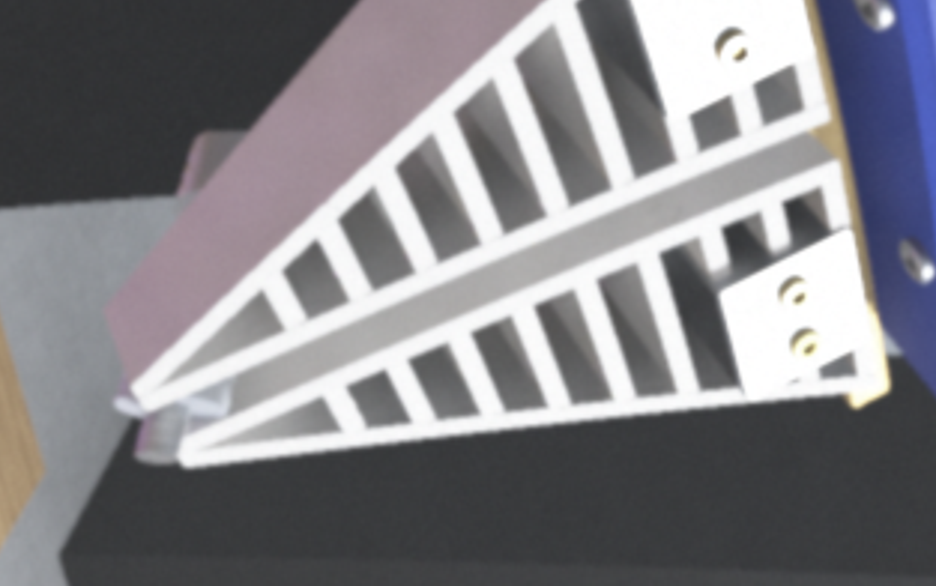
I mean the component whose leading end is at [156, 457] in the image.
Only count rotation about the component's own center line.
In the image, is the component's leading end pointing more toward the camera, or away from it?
toward
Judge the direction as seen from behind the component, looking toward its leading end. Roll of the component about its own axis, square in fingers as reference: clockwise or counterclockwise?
counterclockwise
